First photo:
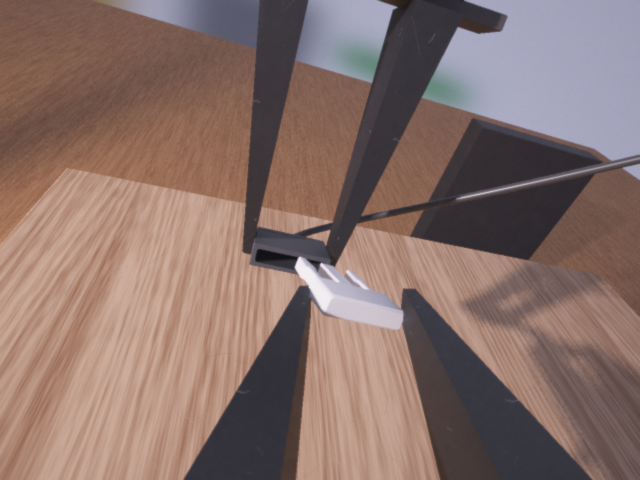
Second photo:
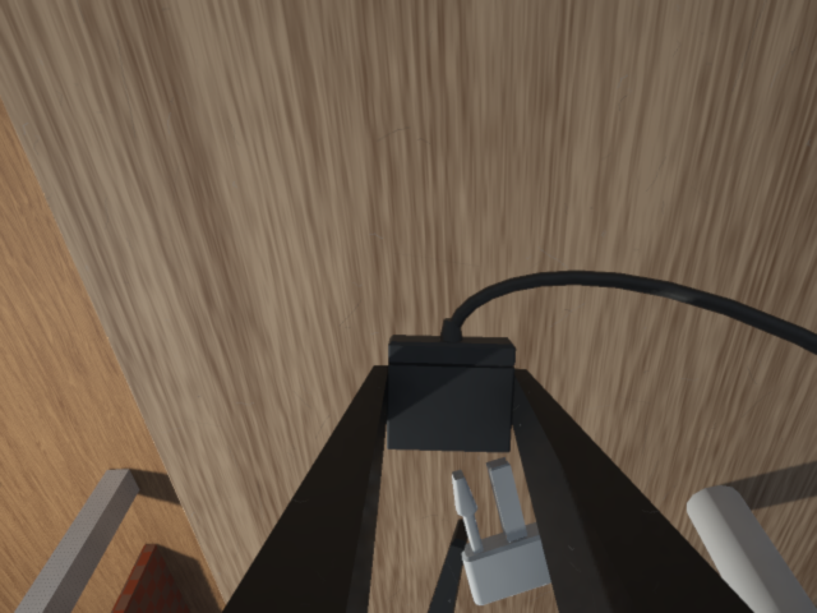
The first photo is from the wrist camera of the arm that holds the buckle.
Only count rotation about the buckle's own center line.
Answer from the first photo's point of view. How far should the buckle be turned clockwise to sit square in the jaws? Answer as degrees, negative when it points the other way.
-23
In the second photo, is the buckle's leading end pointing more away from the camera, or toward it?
Toward
